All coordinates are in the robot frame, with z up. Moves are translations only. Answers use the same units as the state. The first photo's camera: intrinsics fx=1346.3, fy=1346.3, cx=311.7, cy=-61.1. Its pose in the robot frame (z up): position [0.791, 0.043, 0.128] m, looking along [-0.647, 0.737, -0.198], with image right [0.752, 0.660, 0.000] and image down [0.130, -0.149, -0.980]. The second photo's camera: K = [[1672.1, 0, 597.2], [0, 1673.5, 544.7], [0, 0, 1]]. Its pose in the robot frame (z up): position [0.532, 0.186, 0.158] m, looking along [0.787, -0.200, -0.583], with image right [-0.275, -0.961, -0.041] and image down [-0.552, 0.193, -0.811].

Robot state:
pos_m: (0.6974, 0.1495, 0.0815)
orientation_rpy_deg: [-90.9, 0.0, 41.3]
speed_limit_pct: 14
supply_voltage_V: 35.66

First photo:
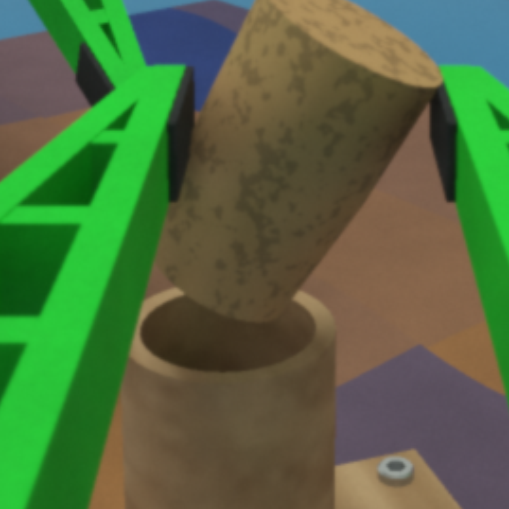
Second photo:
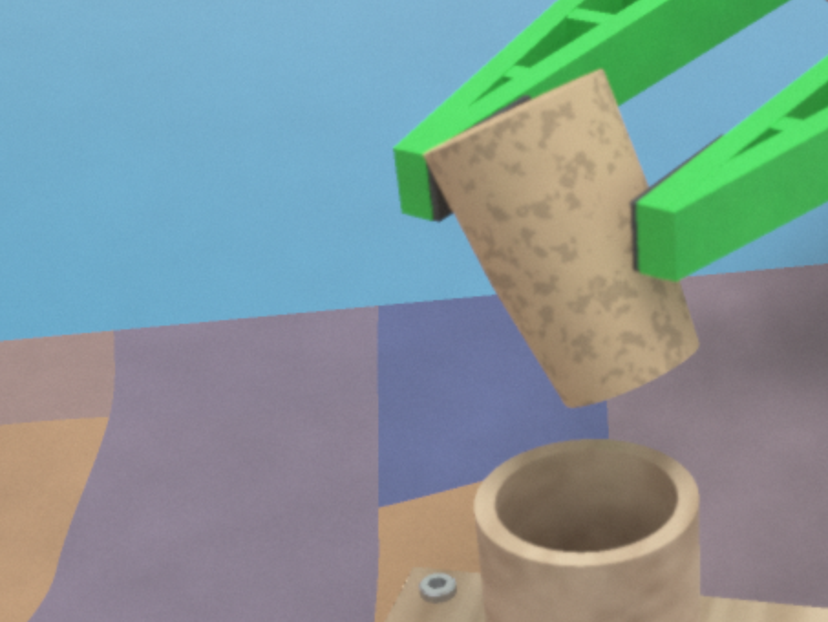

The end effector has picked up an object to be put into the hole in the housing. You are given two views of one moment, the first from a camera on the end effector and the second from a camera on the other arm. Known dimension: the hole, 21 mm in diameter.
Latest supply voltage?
35.66 V
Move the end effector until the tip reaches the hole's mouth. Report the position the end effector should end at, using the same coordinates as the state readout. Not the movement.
(0.6914, 0.1571, 0.0698)
